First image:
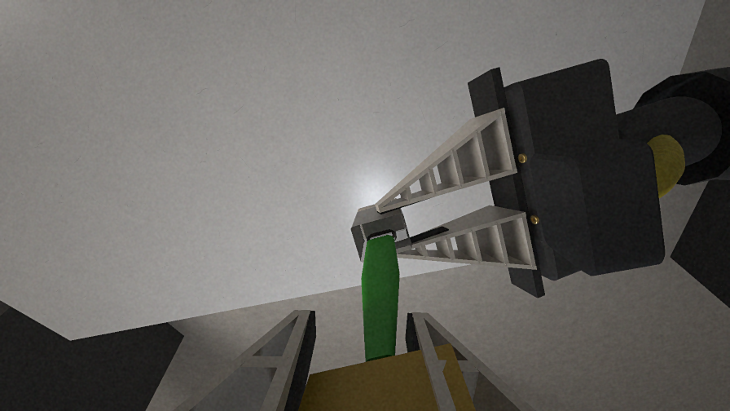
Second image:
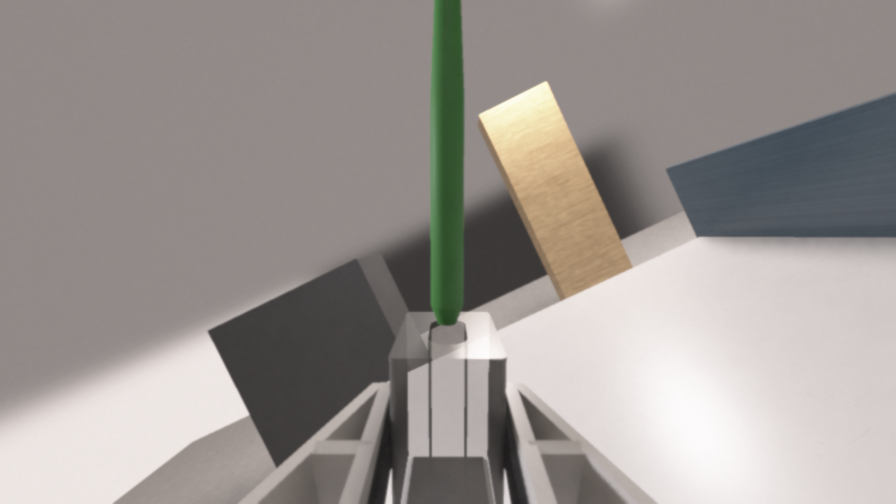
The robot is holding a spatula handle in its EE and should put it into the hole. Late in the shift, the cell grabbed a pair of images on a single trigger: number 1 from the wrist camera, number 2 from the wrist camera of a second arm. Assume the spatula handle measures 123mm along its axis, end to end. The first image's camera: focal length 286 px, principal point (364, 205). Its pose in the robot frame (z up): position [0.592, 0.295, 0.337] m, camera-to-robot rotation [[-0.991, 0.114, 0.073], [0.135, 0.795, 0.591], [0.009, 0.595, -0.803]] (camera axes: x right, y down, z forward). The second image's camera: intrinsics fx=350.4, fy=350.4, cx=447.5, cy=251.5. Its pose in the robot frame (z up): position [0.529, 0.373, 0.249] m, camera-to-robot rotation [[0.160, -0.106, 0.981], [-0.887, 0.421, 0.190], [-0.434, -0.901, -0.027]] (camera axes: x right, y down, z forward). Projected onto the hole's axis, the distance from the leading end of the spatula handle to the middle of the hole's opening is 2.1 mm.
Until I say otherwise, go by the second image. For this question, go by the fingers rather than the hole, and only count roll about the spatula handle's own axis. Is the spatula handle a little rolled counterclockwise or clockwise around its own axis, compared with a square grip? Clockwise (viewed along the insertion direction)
counterclockwise
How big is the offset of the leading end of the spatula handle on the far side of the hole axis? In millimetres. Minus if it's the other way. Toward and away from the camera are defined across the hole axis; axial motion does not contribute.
0.7
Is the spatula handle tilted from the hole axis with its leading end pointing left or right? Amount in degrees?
0.1 deg left
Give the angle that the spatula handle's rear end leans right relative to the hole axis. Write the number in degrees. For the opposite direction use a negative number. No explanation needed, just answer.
0.1
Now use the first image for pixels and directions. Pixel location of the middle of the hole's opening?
(381, 238)
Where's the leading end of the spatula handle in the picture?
(380, 240)
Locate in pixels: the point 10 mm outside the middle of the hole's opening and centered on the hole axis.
(381, 245)
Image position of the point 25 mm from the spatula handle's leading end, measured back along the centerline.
(380, 259)
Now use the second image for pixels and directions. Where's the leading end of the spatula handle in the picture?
(447, 319)
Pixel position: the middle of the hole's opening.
(447, 330)
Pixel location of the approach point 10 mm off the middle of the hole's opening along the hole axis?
(447, 281)
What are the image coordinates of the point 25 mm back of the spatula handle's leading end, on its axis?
(447, 193)
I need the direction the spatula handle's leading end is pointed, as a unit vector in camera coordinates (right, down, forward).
[0.00, 0.99, 0.11]
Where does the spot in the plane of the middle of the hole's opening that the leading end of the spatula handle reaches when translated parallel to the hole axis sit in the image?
(447, 329)
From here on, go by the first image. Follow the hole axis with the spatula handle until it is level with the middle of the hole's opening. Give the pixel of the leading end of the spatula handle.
(380, 239)
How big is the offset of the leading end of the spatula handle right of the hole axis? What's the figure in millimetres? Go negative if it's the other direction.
-0.6
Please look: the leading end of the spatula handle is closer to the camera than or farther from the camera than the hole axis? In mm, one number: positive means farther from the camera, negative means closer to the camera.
0.3
